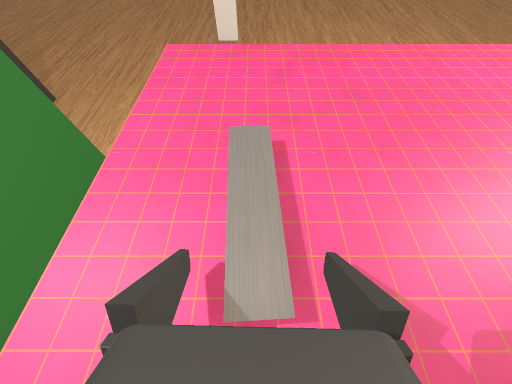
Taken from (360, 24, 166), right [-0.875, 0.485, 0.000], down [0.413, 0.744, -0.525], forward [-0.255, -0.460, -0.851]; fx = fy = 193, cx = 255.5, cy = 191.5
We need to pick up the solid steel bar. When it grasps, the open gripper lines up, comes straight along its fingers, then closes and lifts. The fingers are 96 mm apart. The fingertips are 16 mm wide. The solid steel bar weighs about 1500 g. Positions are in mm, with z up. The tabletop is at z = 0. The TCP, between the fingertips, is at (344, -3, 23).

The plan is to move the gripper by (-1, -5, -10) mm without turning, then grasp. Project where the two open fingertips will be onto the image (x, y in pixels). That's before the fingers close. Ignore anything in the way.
(192, 255) and (317, 257)

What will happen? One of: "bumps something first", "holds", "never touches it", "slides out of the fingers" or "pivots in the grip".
pivots in the grip

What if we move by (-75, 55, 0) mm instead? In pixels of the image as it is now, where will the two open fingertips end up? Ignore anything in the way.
(321, 277) and (463, 280)
